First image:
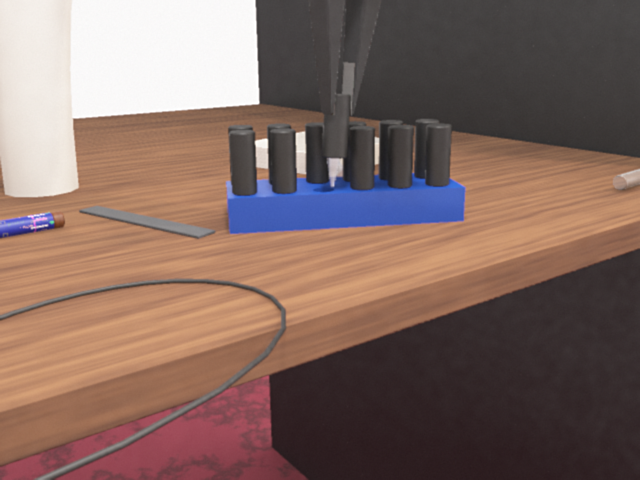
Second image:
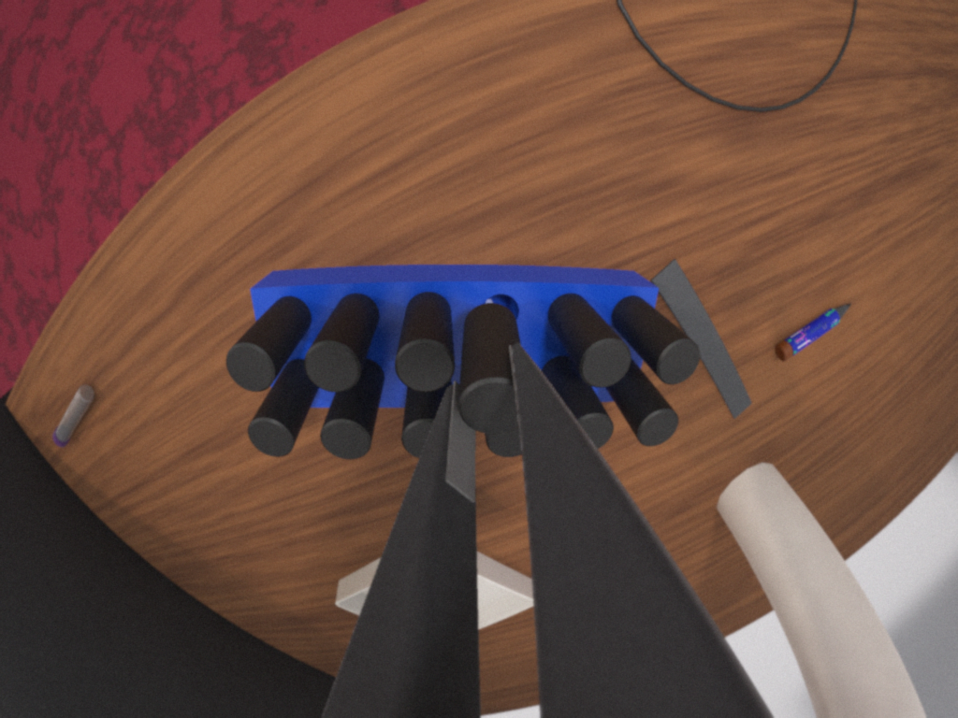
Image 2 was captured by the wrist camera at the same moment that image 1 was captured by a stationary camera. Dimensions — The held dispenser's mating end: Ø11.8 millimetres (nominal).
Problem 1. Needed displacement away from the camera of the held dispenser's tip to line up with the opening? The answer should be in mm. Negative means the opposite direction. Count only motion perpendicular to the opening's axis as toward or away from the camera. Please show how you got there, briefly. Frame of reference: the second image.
The second image: tip at (489, 301), opening at (500, 312)
The first image: tip at (332, 186), opening at (323, 189)
Let g be the gap along the axis, d the offset away from the second image's camera, and s the offset to the right in the second image
s ≈ -3.1 mm
In the second image it looks -6.3 mm out along the axis: 0.39 g + 0.92 d + 0.02 s = -6.3
In the first image it looks 2.9 mm out along the axis: 0.98 g + 0.19 d - 0.11 s = 2.9
Solving: g = 4.3 mm, d = -8.6 mm
Answer: +8.6

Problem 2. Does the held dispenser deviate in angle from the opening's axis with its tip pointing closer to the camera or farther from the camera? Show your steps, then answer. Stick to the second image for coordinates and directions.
If it were straight, the held dispenser would be seen about 21° from end-on
It's seen about 24° from end-on
Its back end leans 24 - 21 = 3° farther from the camera, so its tip points closer to the camera
Answer: Closer
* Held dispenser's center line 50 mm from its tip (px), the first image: (336, 126)
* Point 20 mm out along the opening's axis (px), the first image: (323, 166)
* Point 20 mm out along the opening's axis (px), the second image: (506, 329)
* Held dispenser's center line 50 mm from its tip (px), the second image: (492, 361)
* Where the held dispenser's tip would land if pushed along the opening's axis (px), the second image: (488, 298)
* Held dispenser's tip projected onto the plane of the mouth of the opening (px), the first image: (332, 191)

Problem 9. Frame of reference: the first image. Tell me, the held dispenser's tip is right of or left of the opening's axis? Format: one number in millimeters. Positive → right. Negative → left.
+7.0

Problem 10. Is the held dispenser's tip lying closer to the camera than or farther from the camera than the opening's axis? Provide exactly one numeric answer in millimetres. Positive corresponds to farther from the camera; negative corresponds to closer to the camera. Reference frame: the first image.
-5.9

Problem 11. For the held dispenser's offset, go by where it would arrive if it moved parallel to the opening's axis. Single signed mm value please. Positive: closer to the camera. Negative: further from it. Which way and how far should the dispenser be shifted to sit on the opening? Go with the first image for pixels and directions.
-5.9
